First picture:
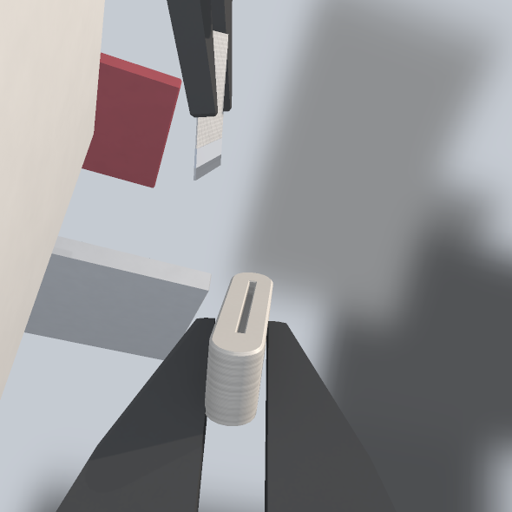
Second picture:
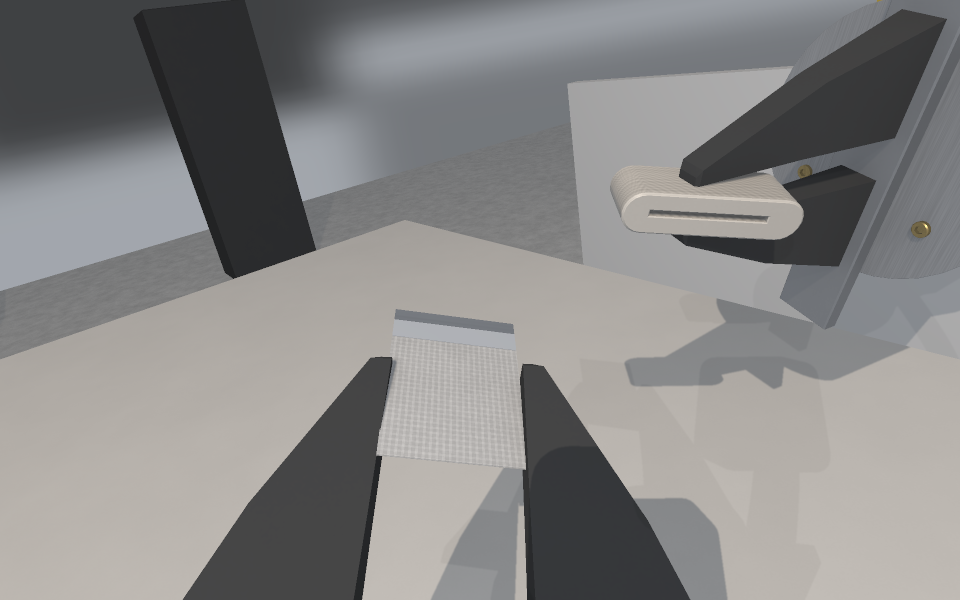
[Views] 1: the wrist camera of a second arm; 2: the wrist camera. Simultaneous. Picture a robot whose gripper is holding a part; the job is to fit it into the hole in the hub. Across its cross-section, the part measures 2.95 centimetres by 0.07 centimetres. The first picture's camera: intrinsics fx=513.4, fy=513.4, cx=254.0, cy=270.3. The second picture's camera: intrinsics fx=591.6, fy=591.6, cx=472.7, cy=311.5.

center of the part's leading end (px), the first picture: (208, 172)
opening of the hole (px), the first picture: (247, 303)
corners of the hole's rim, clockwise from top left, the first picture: (249, 280), (255, 281), (243, 332), (236, 331)
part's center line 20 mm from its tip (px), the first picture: (211, 112)
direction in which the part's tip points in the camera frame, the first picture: [-0.09, 0.92, 0.38]
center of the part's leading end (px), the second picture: (454, 317)
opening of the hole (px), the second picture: (708, 216)
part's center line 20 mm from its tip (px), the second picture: (454, 373)
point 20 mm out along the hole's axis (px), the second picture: (735, 258)
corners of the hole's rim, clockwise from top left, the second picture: (650, 210), (769, 217), (766, 222), (648, 216)
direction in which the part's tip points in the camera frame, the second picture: [-0.02, -0.61, 0.79]
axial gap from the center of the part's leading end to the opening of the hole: 19.2 mm
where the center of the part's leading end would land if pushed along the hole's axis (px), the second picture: (457, 274)
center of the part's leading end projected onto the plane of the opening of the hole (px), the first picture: (204, 225)
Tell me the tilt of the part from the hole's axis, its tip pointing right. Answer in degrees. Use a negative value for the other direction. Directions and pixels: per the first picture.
1
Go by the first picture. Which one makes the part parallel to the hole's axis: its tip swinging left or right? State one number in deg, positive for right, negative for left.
-1
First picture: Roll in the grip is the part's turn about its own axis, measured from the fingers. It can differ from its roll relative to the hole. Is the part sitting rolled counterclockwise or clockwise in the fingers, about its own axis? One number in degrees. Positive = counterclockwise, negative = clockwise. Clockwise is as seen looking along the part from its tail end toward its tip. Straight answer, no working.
-7
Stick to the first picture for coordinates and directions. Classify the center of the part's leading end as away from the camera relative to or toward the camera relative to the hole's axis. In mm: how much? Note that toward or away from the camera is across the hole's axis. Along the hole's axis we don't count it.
65.3 mm away
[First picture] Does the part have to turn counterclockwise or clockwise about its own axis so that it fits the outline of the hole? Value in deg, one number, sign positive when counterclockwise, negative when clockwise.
7
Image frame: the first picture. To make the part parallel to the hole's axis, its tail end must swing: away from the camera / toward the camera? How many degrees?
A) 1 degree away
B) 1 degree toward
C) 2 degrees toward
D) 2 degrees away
D
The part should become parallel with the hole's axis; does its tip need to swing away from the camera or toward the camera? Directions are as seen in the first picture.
toward
